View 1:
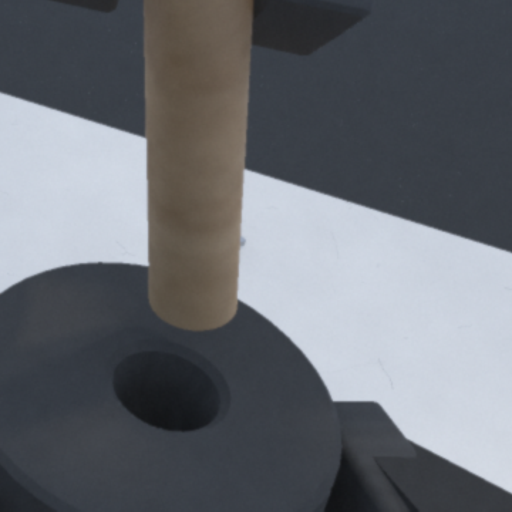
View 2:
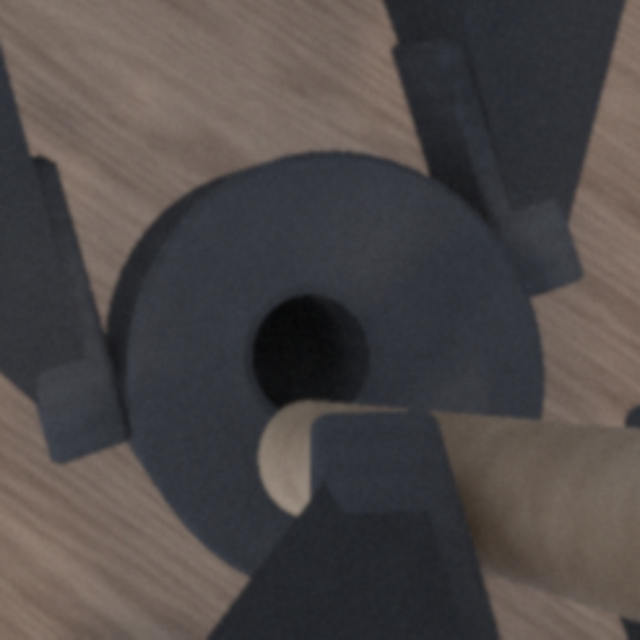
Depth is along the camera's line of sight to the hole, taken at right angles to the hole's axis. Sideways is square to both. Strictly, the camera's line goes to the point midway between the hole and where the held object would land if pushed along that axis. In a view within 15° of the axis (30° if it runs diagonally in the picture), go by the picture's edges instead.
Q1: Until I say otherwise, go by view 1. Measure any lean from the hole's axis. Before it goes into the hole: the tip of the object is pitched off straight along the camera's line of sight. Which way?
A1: Away from the lens

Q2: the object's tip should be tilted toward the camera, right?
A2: yes

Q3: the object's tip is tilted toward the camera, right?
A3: no

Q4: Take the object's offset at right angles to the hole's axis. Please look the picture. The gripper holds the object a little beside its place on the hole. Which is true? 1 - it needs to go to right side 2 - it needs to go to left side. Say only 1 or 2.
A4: 2

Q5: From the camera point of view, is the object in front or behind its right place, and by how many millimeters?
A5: Behind, 8.5 mm

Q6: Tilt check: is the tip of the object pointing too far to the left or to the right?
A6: right

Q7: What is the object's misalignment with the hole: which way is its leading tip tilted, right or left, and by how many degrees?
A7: Right, 7 degrees
